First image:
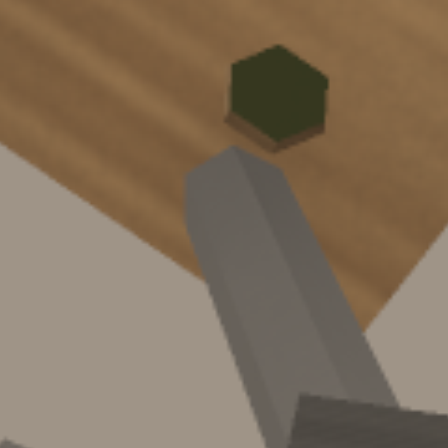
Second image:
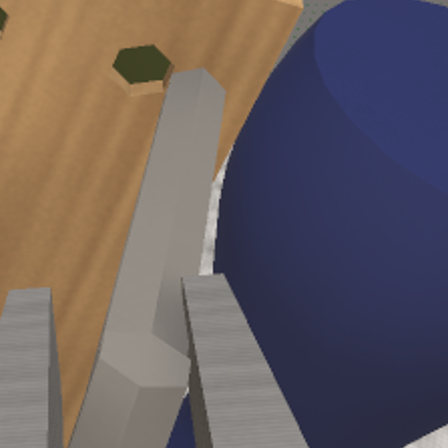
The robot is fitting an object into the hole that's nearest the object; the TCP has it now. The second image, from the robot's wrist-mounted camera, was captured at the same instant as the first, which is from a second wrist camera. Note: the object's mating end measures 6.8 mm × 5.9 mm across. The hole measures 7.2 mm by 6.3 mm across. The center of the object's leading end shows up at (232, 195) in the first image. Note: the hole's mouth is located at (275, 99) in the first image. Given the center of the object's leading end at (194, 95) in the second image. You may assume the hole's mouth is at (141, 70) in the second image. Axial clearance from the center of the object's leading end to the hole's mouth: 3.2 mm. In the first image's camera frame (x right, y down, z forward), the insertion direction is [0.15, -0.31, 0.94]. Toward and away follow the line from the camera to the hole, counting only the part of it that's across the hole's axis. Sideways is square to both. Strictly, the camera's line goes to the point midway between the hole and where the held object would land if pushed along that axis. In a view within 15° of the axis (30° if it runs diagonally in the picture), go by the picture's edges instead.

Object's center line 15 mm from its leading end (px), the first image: (272, 289)
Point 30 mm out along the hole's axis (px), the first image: (187, 302)
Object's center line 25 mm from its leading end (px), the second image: (174, 189)
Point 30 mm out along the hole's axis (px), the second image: (141, 266)
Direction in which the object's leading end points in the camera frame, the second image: [0.16, -0.30, 0.94]
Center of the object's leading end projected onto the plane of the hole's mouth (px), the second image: (193, 77)
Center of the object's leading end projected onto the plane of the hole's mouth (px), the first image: (240, 176)
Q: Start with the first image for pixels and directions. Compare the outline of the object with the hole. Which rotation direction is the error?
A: Counterclockwise
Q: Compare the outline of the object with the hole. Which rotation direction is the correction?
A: Clockwise
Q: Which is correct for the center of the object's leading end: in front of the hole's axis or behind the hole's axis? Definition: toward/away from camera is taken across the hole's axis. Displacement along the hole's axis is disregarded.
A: Behind
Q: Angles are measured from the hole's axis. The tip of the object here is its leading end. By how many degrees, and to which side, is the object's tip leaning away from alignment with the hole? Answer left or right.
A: 16 degrees, left
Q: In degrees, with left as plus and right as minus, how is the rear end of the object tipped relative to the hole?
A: -16°
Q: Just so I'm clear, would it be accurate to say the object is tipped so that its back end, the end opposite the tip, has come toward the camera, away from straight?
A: Yes
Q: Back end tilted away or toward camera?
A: toward
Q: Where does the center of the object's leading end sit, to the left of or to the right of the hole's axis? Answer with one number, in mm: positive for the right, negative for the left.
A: -0.1
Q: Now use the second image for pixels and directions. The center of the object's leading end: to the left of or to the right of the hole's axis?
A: Right
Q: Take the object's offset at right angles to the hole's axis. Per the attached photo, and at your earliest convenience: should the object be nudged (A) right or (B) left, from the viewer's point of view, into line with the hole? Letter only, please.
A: B
